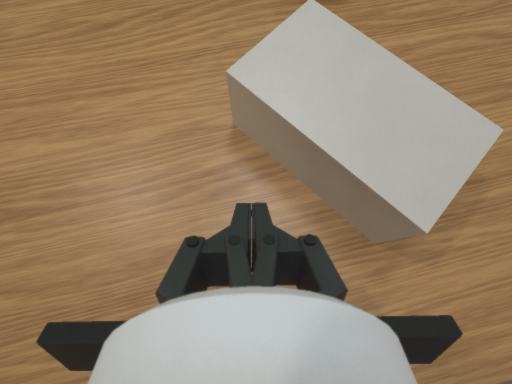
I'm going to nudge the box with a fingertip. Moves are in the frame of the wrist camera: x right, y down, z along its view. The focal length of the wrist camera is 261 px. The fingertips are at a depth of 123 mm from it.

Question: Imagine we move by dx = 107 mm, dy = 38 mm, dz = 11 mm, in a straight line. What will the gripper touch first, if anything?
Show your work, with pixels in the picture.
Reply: Path of the gripper's tip: [251, 220] to [460, 293]
Height above the table: 46 mm to 27 mm
Nothing is in the way.
Answer: Nothing
